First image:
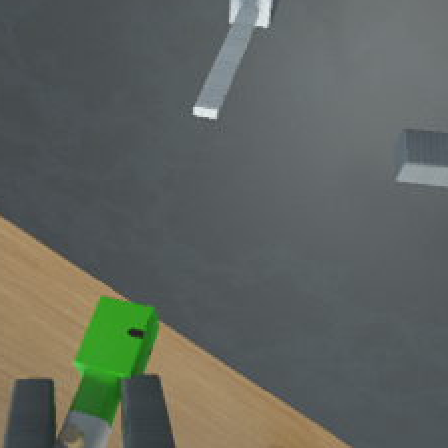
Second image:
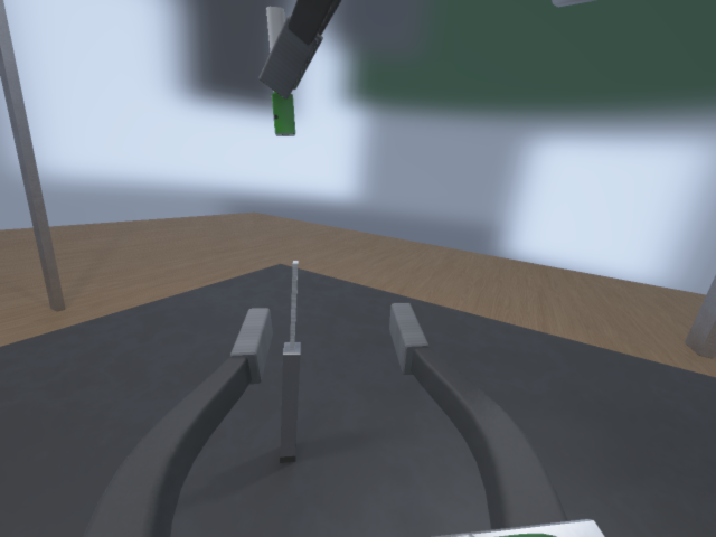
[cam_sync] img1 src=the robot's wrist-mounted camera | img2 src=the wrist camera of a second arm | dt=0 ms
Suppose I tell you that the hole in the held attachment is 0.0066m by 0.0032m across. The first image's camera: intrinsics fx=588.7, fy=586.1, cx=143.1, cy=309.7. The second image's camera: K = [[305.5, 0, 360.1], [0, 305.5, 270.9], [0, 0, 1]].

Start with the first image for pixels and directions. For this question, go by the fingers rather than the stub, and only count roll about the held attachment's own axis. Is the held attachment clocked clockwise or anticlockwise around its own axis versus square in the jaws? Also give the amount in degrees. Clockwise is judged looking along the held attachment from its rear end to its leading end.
anticlockwise, 13 degrees
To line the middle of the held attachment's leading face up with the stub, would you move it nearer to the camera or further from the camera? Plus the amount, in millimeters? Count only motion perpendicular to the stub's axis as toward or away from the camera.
nearer, 6 mm
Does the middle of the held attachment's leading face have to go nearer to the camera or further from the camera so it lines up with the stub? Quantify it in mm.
nearer, 6 mm
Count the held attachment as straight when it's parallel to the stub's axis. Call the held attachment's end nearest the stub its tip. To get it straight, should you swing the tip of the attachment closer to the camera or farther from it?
farther
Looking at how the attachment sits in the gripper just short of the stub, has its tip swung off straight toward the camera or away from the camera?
Its tip has swung 6° toward the camera.
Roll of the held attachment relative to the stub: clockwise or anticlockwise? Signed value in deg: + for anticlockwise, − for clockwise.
3
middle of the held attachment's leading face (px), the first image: (130, 311)
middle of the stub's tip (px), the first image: (205, 112)
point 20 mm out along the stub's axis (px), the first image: (184, 160)
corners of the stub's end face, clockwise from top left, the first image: (194, 106), (216, 110), (216, 118), (194, 115)
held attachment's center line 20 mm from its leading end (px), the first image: (99, 393)
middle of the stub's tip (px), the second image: (295, 262)
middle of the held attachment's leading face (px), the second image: (285, 135)
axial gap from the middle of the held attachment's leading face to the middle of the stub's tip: 63 mm
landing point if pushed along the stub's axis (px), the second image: (282, 261)
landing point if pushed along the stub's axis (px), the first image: (205, 133)
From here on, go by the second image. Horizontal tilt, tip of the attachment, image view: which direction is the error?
Right
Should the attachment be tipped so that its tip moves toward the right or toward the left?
Its tip should move toward the left.
